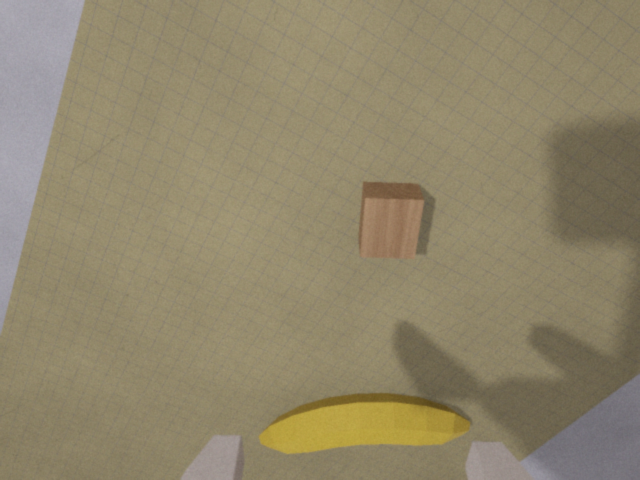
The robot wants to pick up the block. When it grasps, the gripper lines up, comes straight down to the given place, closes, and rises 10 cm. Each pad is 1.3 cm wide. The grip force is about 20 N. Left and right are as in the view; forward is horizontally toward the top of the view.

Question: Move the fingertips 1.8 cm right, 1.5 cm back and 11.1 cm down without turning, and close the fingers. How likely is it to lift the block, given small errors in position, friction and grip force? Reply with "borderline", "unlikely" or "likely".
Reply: borderline
